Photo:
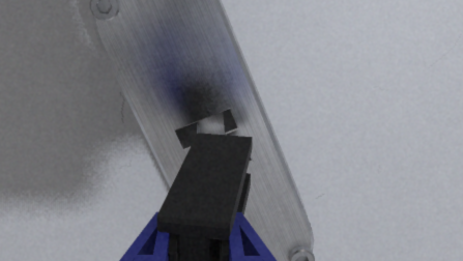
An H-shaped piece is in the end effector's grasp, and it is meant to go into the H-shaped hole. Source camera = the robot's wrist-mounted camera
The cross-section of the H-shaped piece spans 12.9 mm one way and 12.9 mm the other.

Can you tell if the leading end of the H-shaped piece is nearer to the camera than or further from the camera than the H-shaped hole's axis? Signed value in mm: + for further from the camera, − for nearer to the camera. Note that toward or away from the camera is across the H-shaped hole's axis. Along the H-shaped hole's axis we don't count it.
+0.5

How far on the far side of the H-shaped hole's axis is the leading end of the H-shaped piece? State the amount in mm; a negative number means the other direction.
+0.5

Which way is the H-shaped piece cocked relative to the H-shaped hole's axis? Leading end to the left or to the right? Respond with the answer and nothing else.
Right

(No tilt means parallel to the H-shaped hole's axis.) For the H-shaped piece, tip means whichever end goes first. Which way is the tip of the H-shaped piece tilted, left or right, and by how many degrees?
Right, 10 degrees

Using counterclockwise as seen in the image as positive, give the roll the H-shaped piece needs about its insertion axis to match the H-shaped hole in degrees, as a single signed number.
24

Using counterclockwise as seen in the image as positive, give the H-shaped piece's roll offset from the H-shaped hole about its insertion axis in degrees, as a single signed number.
-24

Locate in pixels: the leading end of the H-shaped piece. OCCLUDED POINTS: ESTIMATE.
(224, 158)

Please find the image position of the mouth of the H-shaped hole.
(213, 146)

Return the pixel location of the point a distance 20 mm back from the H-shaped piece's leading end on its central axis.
(210, 199)

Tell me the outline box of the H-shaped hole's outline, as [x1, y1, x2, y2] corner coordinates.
[177, 111, 248, 179]

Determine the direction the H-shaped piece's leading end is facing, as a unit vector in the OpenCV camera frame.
[0.18, -0.38, 0.91]

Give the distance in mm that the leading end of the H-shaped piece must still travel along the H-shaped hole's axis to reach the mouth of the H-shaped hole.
7.3 mm

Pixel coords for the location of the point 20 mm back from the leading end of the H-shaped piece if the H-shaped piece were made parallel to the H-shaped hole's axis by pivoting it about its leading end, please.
(227, 196)

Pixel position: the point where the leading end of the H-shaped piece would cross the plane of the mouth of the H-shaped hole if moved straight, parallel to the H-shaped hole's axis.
(223, 147)
